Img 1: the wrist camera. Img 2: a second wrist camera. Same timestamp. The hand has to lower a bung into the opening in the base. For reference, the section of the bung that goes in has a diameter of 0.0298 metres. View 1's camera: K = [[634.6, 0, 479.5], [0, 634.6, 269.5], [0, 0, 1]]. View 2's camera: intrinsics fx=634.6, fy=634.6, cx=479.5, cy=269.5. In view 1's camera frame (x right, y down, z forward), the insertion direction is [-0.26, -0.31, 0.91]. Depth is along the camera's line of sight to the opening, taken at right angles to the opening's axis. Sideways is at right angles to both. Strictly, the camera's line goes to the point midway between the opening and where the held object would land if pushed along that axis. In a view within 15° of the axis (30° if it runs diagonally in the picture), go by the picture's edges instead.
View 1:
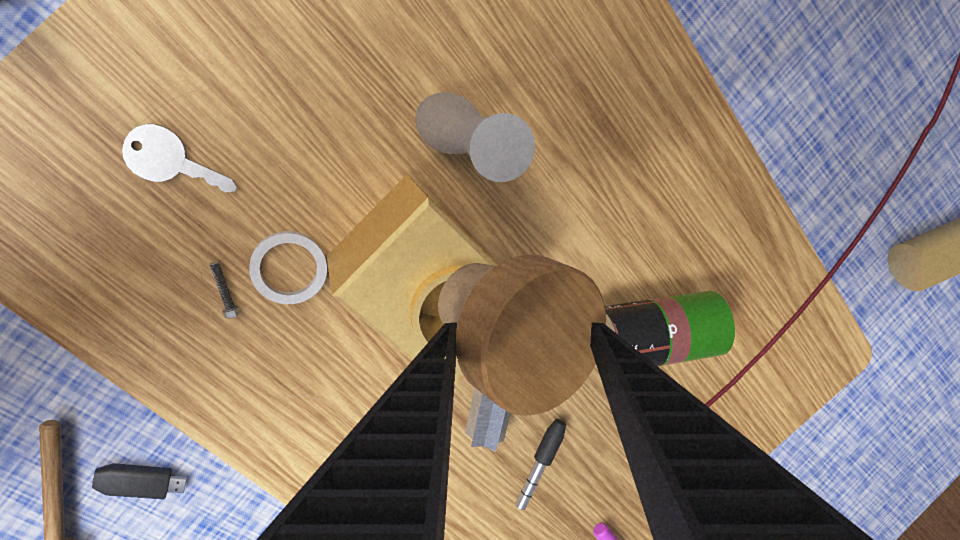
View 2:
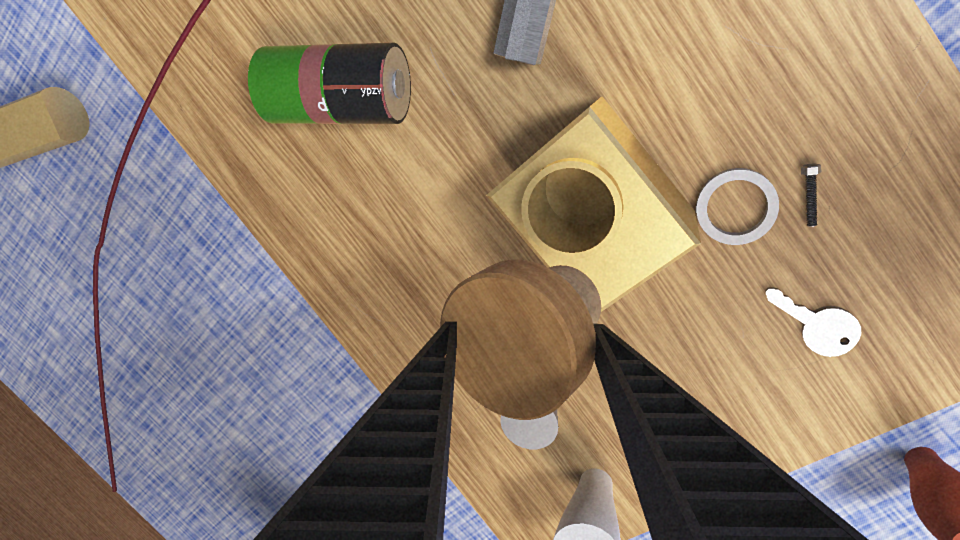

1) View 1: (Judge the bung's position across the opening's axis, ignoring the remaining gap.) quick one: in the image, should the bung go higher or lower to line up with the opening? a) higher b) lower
b

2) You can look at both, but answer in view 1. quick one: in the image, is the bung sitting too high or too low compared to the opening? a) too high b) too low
a

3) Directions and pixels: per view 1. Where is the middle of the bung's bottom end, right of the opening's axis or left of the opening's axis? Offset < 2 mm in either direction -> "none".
Left

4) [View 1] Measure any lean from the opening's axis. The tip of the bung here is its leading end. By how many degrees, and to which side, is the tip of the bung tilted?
17° to the left
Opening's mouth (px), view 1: (459, 316)
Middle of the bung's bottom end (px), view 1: (471, 299)
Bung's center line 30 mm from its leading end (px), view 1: (528, 331)
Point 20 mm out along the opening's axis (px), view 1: (473, 338)
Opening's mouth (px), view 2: (570, 211)
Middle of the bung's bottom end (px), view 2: (566, 301)
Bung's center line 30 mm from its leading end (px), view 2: (519, 336)
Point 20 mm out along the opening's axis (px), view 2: (562, 226)
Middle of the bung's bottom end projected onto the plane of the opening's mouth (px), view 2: (579, 266)
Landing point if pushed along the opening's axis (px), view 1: (447, 266)

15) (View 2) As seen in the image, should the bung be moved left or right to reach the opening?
Left

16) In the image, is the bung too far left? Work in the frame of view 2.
No

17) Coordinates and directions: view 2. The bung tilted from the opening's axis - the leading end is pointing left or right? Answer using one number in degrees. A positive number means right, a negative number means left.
16

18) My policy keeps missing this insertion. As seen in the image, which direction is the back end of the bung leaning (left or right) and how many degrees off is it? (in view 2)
Left, 16 degrees
